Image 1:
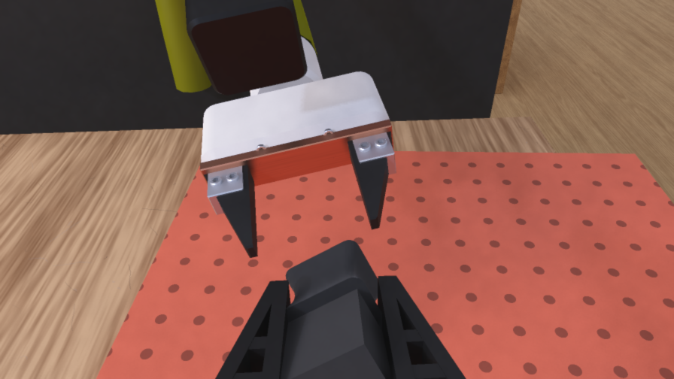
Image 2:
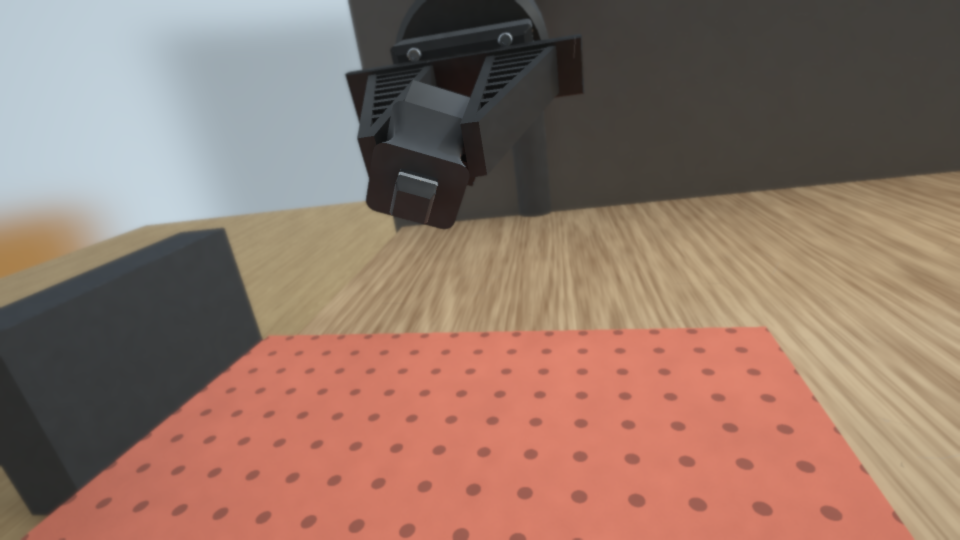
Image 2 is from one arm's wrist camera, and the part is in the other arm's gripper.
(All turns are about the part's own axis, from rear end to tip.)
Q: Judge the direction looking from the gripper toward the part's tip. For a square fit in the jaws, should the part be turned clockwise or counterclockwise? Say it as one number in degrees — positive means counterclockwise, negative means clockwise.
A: -26
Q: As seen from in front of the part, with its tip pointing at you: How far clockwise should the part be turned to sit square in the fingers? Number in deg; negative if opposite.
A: -26
